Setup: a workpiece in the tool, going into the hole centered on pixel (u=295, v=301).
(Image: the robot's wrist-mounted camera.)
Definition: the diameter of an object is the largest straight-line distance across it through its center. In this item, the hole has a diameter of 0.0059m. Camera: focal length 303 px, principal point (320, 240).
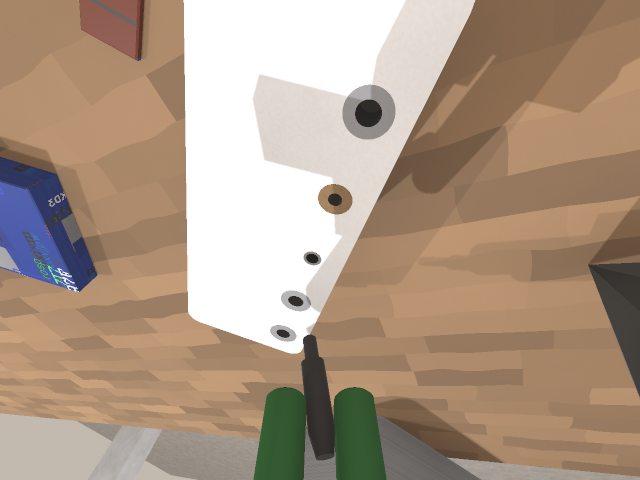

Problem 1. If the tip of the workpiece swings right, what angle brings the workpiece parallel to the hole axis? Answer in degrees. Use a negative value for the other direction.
19

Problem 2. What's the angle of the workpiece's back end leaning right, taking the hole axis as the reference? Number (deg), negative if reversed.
19

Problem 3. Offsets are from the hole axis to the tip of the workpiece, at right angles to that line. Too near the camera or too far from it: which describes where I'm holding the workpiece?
Too far from it.

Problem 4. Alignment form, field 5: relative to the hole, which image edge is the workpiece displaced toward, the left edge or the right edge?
Right edge

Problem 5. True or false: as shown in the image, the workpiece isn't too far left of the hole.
True

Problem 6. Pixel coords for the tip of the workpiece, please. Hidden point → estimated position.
(309, 337)

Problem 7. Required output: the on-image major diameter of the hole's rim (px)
16

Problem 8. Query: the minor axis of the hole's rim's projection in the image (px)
10

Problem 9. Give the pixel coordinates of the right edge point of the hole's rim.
(303, 303)

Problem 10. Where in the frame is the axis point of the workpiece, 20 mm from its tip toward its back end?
(315, 386)

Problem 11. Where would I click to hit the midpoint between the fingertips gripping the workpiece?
(319, 401)

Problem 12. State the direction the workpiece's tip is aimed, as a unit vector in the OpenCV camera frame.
[-0.14, -0.63, 0.76]

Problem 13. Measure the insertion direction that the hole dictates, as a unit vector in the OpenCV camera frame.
[0.20, -0.62, 0.76]

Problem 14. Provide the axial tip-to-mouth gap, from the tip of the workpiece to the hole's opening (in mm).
2

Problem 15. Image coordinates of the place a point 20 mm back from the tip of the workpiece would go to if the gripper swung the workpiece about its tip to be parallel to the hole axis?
(296, 385)

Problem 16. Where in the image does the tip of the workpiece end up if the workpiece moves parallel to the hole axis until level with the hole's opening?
(310, 333)
